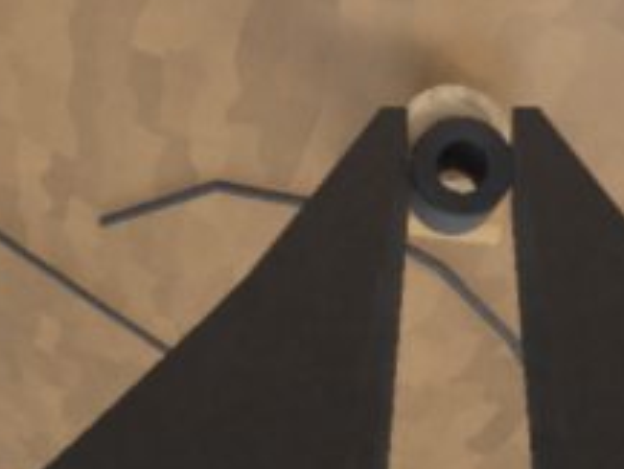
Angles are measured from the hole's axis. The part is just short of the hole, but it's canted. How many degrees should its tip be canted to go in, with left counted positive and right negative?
-4°
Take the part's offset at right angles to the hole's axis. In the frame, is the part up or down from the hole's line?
It's down from the line in the frame.
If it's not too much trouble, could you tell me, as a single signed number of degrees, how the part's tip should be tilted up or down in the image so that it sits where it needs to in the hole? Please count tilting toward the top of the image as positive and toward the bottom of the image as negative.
-4°
